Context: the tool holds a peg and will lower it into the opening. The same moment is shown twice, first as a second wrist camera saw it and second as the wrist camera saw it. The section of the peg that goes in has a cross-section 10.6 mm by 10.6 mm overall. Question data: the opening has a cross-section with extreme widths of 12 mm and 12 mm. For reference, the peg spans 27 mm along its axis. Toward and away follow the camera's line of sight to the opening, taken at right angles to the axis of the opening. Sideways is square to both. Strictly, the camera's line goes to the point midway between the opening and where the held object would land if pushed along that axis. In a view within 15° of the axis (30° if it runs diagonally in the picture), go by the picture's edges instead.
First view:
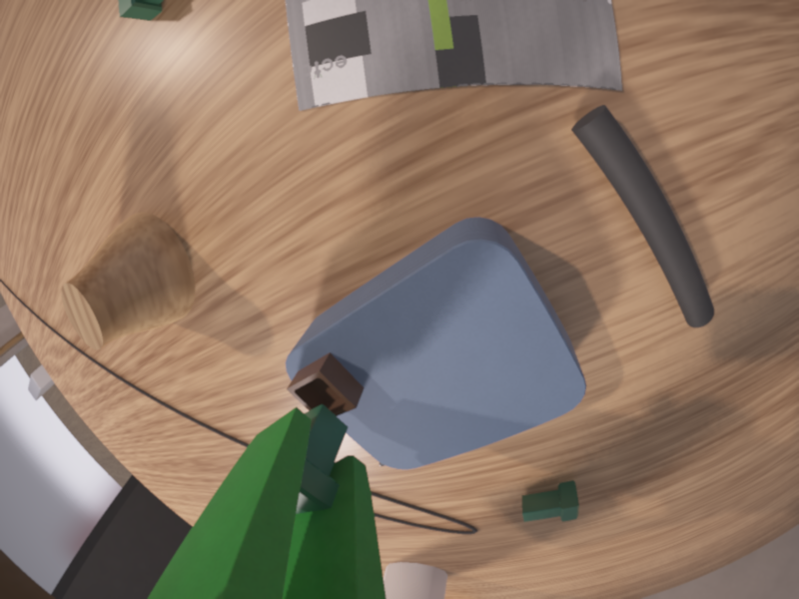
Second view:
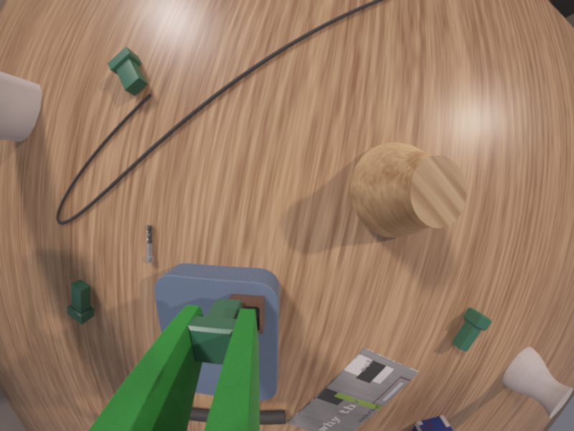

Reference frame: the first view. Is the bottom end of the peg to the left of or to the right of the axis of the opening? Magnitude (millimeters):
3.8 mm right
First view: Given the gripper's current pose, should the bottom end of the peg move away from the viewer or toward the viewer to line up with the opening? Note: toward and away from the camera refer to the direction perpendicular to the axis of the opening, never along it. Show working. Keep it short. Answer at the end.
The first view: tip at (324, 421), opening at (320, 398)
The second view: tip at (229, 310), opening at (245, 318)
Let g be the gap along the axis, d the offset away from the first view's camera, and s the offset to the right in the first view
s ≈ 3.8 mm
In the first view it looks 5.4 mm out along the axis: 0.77 g + 0.64 d - 0.02 s = 5.4
In the second view it looks -0.9 mm out along the axis: 0.52 g - 0.62 d + 0.58 s = -0.9
Solving: g = 1.7 mm, d = 6.5 mm
So: toward
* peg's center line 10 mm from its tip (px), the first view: (312, 447)
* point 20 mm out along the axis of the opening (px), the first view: (292, 454)
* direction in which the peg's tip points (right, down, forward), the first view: [0.18, -0.47, 0.87]
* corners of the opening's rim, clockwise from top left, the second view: (230, 304), (259, 306), (259, 331), (232, 329)
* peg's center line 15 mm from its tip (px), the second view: (220, 329)
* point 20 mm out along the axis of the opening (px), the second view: (236, 345)
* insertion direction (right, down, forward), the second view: [0.00, -0.11, 0.99]
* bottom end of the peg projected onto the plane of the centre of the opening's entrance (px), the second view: (230, 308)
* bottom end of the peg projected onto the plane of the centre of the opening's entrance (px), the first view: (326, 417)
